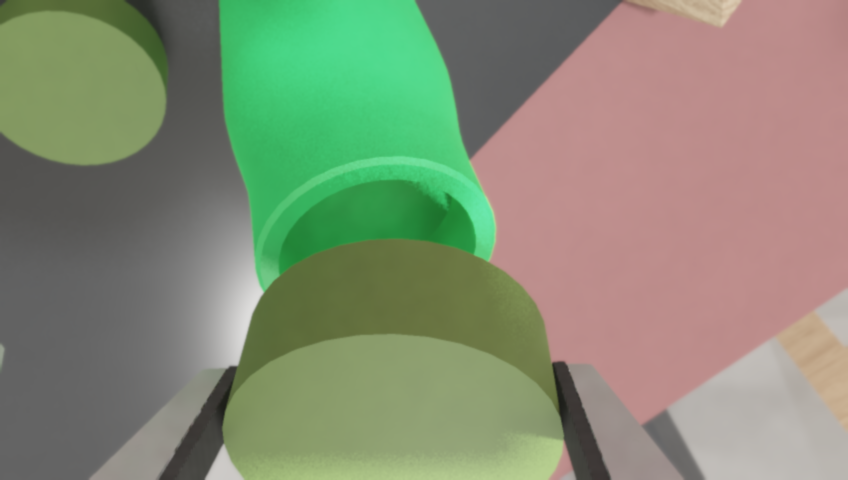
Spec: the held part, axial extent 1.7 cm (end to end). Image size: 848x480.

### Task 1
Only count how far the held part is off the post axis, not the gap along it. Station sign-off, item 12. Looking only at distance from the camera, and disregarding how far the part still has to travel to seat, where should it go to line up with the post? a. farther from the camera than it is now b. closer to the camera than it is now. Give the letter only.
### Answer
b
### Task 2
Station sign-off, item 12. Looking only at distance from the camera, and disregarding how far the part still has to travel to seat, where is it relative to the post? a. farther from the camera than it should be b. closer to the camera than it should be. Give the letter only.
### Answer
a
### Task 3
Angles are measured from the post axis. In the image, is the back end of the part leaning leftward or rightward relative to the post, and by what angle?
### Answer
Leftward, 12.8°
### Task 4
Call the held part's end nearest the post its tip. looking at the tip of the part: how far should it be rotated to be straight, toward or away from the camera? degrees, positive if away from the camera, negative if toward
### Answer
-5.2°
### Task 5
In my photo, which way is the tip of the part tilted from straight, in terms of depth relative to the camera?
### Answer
Away from the camera
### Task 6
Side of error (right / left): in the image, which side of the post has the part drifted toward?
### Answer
Left
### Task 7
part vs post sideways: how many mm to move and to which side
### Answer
0.8 mm, right
